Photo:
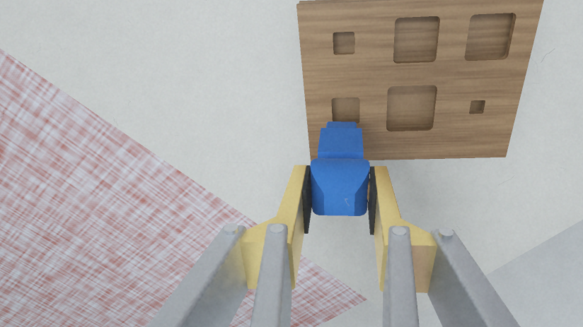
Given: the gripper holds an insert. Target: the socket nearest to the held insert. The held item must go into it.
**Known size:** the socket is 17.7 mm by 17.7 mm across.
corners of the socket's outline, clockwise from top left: [331, 98], [359, 97], [359, 123], [332, 124]
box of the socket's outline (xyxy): [331, 97, 359, 124]
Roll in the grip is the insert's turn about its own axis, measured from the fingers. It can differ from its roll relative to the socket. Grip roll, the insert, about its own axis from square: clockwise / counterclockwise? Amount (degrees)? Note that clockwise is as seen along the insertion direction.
0°
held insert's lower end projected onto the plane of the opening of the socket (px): [342, 115]
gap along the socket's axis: 28.2 mm
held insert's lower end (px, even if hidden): [341, 134]
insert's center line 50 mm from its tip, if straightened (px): [339, 181]
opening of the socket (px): [345, 111]
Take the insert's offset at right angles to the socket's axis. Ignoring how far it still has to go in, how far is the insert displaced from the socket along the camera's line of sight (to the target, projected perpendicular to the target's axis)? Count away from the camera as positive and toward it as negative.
+3.2 mm
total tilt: 1°
